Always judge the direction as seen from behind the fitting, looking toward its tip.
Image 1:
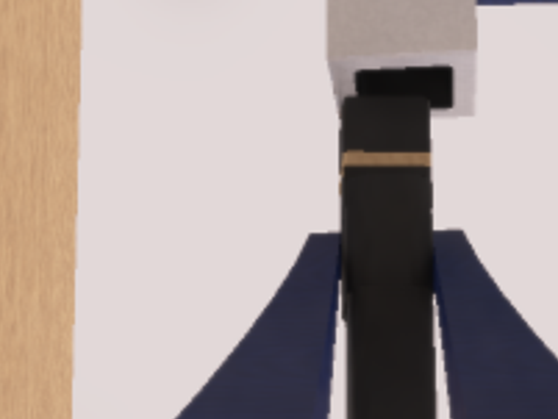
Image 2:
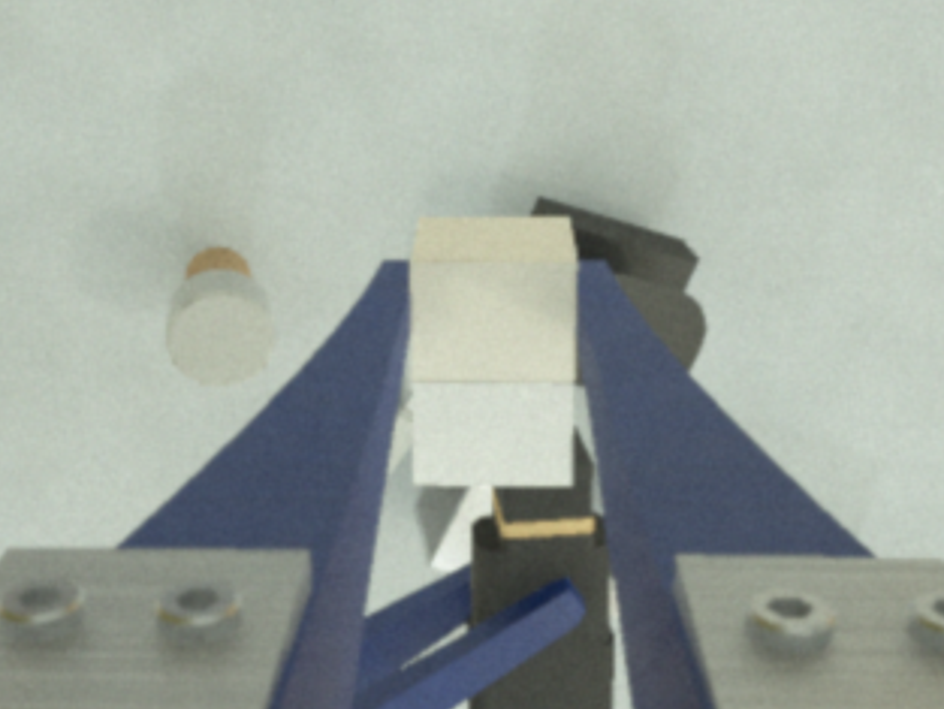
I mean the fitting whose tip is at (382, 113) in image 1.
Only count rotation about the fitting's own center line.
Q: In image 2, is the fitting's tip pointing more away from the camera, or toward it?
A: Toward

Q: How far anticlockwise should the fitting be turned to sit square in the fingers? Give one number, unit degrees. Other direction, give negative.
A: +5

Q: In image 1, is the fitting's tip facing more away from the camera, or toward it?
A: Away
